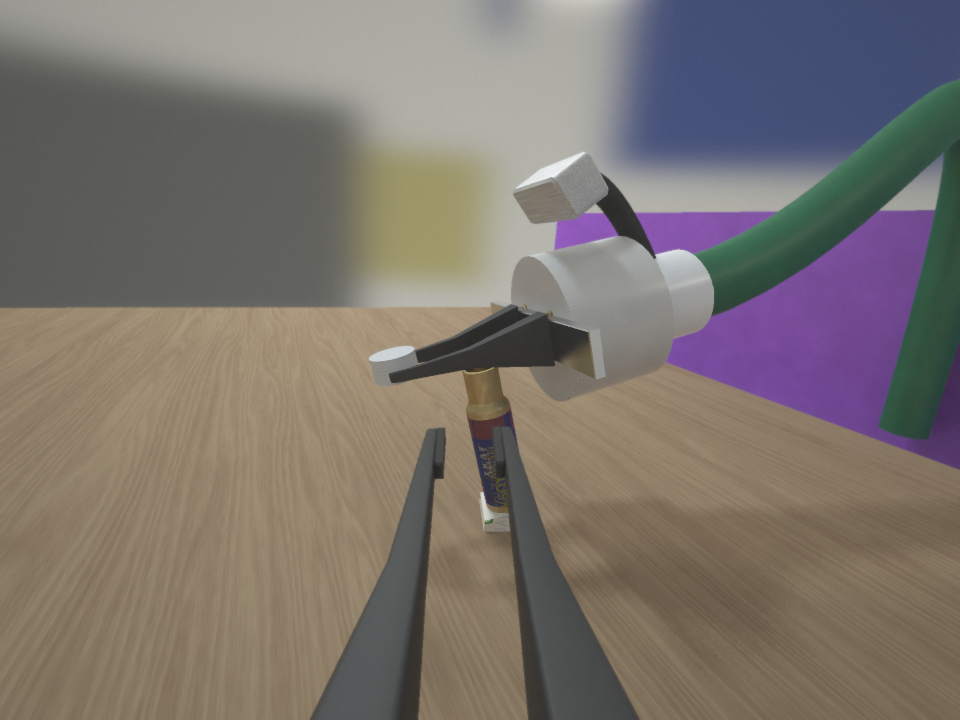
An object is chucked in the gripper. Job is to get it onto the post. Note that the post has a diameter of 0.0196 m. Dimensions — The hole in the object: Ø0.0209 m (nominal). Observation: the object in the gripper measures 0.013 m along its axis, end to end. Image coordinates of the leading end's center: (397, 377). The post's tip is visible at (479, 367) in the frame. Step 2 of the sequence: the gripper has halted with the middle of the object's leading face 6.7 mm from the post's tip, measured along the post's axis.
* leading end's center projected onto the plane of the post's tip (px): (400, 389)
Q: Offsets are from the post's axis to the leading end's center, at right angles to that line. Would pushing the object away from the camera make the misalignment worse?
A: No
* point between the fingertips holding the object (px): (386, 372)
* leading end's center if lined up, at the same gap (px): (477, 355)
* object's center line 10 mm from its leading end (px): (393, 359)
